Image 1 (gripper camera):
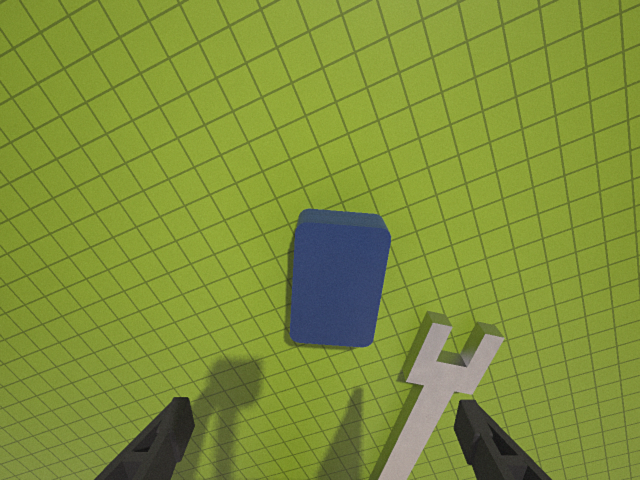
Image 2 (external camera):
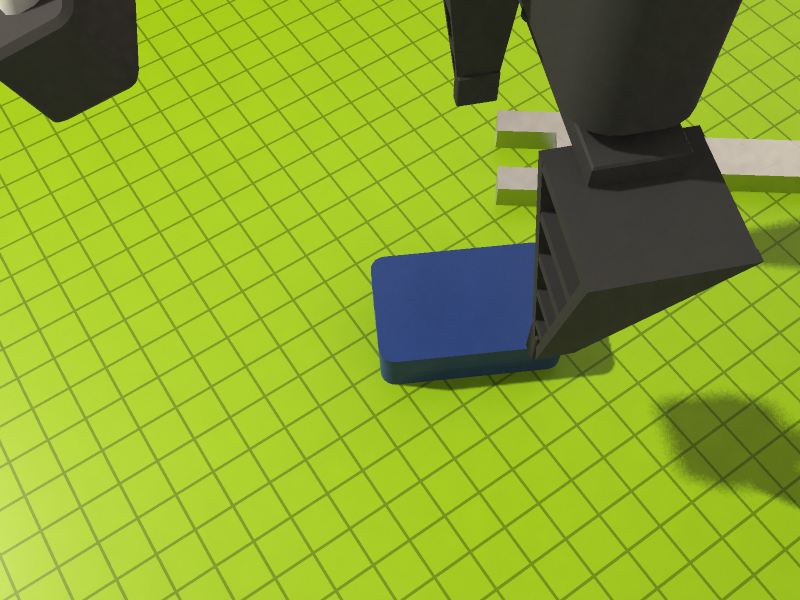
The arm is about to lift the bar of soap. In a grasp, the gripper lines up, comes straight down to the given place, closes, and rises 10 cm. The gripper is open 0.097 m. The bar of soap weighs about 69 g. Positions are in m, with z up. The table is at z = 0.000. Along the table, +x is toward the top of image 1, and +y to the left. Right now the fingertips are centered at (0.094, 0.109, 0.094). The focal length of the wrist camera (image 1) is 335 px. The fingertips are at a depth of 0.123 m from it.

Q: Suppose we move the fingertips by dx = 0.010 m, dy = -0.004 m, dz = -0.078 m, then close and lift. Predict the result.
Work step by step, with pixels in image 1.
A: Open fingertips: (247, 281) and (416, 281)
Their height above the table: 0.015 m
Way in: clear.
The fingers overlap it by 0.007 m from their tips.
Width at the pads: 0.050 m
Once gripped, the pads press on it head-on.
Weight: about 69 g
Center of mass: (336, 279), 0.001 m horizontally from the middle of where it's gripped
The pads can hold that.
Answer: It's held firmly, and lifts cleanly.

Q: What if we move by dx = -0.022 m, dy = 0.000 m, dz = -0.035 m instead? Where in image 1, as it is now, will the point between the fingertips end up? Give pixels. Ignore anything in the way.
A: (323, 382)

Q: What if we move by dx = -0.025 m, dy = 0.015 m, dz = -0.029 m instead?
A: (291, 396)

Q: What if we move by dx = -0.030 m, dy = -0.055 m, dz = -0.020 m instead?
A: (444, 421)

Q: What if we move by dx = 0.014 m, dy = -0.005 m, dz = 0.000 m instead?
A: (338, 384)

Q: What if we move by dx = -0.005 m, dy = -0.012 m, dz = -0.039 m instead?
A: (348, 350)

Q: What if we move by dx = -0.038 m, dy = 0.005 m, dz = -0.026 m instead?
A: (312, 421)

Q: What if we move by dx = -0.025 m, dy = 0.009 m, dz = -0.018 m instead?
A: (304, 418)
